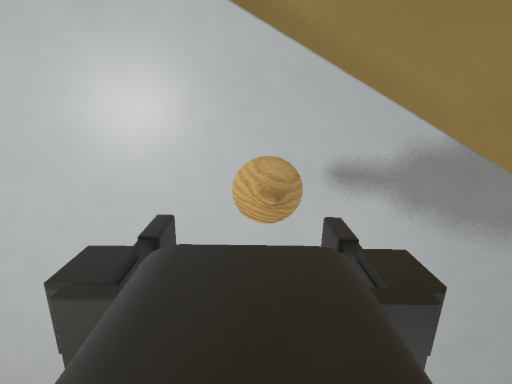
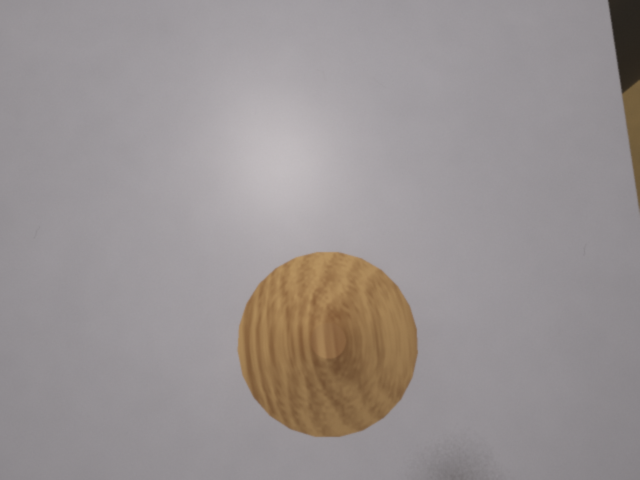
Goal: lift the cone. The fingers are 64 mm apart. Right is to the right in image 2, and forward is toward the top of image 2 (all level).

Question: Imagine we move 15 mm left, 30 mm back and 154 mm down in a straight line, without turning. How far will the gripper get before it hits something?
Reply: All the way
